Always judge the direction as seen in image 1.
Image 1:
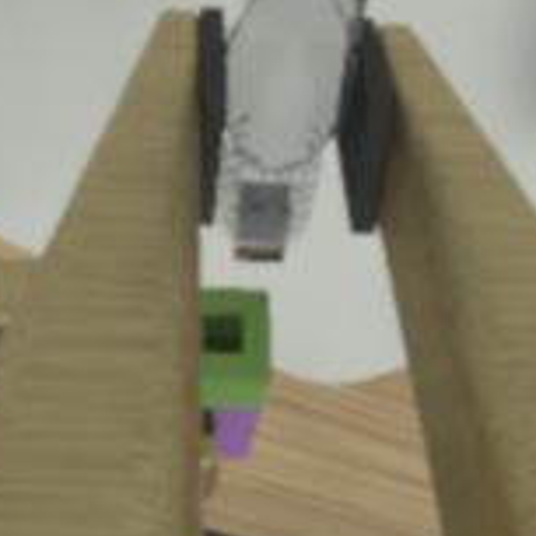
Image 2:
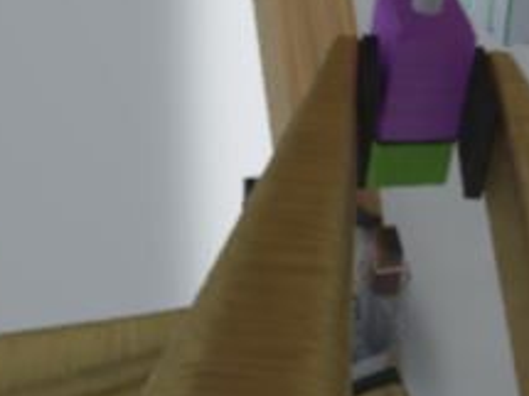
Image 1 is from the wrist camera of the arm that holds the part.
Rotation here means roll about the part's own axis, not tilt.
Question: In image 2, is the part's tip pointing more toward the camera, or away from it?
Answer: Toward
